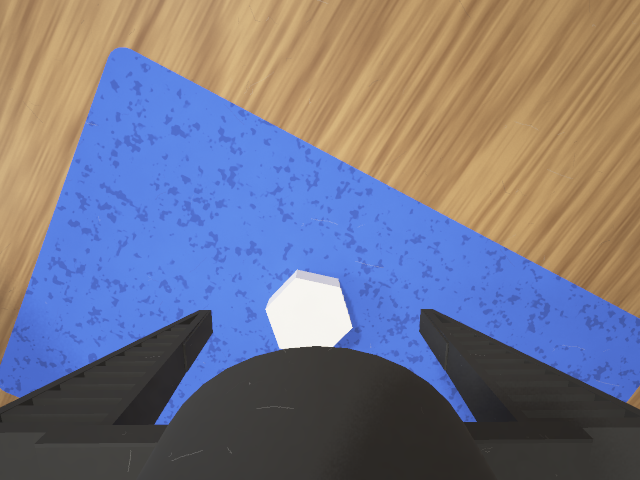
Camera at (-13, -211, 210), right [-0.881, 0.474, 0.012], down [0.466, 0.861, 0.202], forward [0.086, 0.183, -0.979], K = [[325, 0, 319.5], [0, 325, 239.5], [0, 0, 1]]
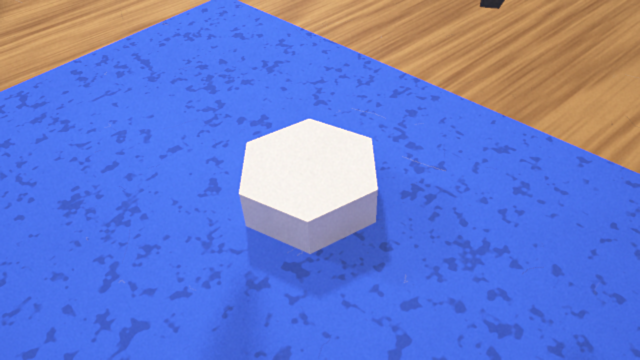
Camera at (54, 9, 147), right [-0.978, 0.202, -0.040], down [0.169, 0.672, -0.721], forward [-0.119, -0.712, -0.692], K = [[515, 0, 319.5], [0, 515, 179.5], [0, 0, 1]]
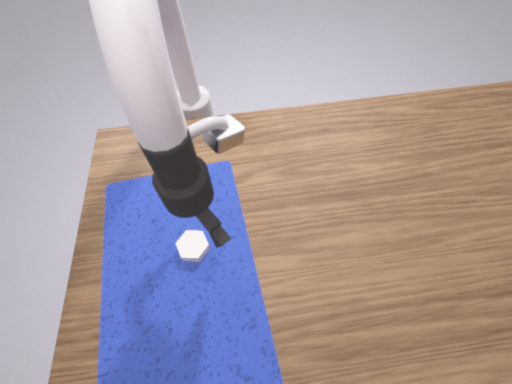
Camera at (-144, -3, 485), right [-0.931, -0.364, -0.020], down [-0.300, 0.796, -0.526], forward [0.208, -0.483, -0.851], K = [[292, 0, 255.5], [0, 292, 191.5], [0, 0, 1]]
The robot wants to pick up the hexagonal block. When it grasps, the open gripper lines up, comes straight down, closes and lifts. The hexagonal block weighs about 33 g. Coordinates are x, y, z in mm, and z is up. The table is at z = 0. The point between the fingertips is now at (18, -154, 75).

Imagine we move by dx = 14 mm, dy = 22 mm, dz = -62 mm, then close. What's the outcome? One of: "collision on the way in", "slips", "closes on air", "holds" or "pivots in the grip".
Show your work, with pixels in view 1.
Open fingertips: (241, 315) and (384, 315)
Their height above the table: 13 mm
Way in: clear.
The fingers overlap it by 5 mm from their tips.
Width at the pads: 53 mm
Once gripped, the pads press on it about 15° from head-on.
Weight: about 33 g
Center of mass: (309, 312), 0 mm horizontally from the middle of where it's gripped
The pads can hold that.
Answer: holds
